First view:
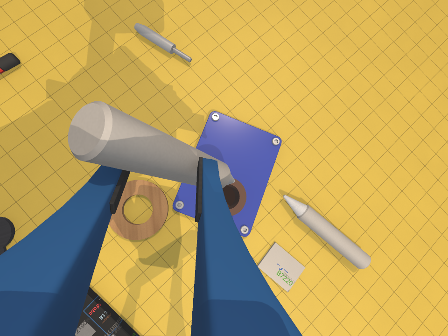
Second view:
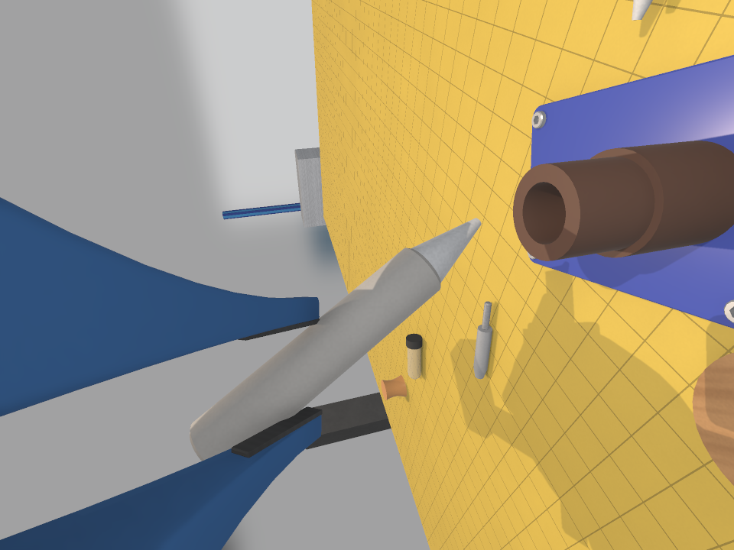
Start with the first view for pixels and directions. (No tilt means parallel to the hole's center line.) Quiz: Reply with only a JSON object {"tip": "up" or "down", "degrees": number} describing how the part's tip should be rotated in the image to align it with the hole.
{"tip": "up", "degrees": 4}
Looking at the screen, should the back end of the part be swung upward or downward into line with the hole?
downward
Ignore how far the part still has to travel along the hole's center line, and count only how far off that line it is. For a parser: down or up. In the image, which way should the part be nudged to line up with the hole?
down
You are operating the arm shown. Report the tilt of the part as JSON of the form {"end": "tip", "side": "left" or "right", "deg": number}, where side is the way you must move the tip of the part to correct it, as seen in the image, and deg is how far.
{"end": "tip", "side": "left", "deg": 30}
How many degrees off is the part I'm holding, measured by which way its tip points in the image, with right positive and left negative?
30°
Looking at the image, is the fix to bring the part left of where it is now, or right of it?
The fix is to bring it left.
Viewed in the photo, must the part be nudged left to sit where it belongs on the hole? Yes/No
Yes
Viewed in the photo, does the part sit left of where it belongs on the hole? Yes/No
No
